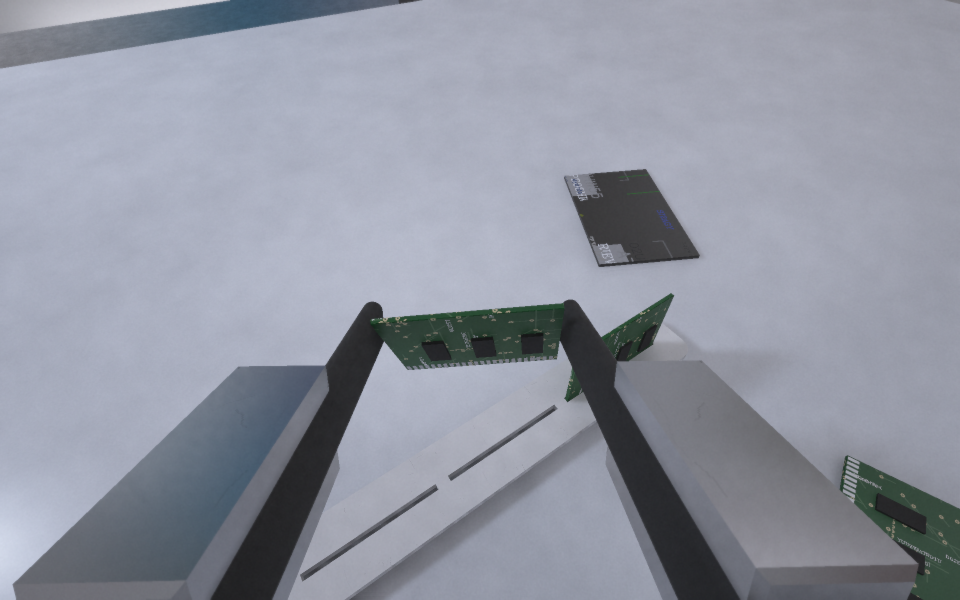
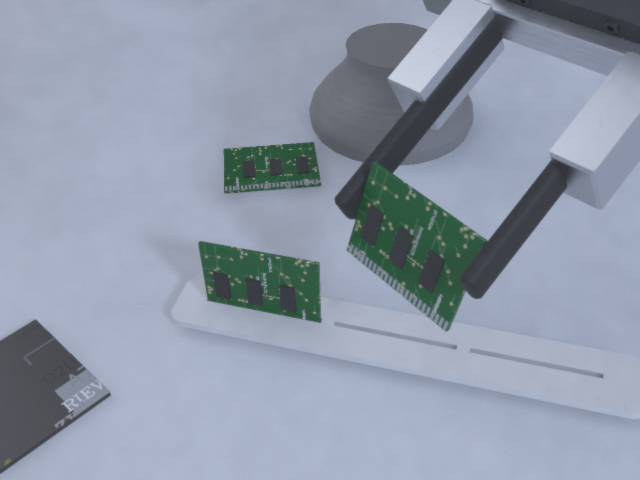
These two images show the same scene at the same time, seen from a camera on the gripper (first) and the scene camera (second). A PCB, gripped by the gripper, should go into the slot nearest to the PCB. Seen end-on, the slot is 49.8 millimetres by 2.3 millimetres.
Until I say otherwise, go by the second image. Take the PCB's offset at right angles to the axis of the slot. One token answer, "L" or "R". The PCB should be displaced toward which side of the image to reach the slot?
R

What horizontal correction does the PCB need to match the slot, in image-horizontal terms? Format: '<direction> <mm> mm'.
right 1 mm

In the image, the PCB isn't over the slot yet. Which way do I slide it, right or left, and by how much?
Right, 1 mm

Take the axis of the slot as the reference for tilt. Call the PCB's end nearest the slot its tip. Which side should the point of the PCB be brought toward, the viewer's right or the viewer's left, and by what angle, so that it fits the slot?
The viewer's right, 13°

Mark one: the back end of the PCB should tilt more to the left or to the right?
left

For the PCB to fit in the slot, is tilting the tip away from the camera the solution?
Yes

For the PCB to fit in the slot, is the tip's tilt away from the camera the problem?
No

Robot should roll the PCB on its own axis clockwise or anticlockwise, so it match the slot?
anticlockwise

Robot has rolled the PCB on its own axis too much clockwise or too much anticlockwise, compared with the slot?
clockwise

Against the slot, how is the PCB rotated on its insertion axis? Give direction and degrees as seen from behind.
Clockwise 32°

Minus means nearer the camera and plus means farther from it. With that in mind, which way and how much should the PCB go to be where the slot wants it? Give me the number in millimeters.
+13 mm

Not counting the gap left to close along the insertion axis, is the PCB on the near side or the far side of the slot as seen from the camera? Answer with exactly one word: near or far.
near
